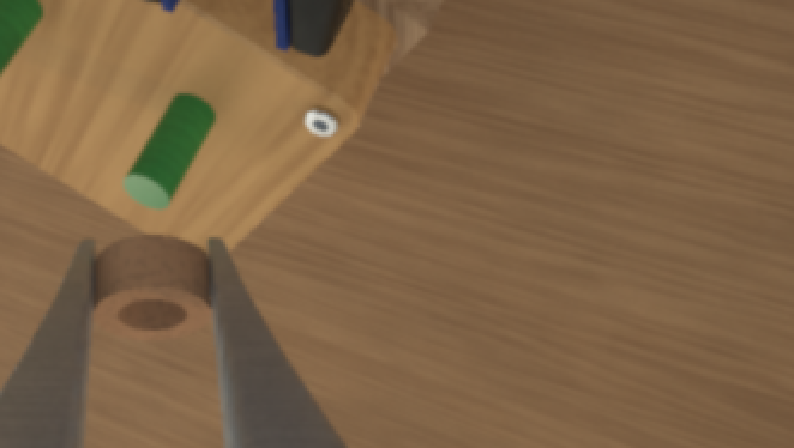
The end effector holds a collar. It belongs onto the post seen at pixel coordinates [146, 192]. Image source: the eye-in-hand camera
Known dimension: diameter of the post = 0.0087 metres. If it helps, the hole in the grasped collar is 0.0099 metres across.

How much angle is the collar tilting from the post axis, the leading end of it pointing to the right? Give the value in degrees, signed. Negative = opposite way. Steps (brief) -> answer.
Leading end at (151, 263)
10 mm back along its center line: (152, 324)
If it were straight, that would be at (121, 318)
The difference has a component of 29.8 px to the right
At about 6.98 px/mm, that's 29.8 / 6.98 = 4.3 mm
Its rear end leans asin(4.3 / 10) = 25° that way, so its leading end points to the left
Answer: -25

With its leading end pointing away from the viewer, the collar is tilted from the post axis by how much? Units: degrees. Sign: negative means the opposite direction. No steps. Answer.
+8

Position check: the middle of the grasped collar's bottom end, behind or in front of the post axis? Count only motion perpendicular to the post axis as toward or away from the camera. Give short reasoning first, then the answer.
Leading end at (151, 263), post at (146, 192)
Gap along the axis ≈ 17.4 mm
Pushed straight on, it lands at (200, 176)
Its miss has a component of 40.6 px toward the viewer
Scale that way ≈ 3.18 px/mm
Offset = 40.6 / 3.18 = 12.8 mm
Answer: in front

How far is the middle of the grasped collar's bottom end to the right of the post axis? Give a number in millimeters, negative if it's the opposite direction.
+6.3
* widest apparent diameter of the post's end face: 52 px
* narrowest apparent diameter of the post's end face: 26 px
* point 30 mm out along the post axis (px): (60, 338)
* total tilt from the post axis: 26°
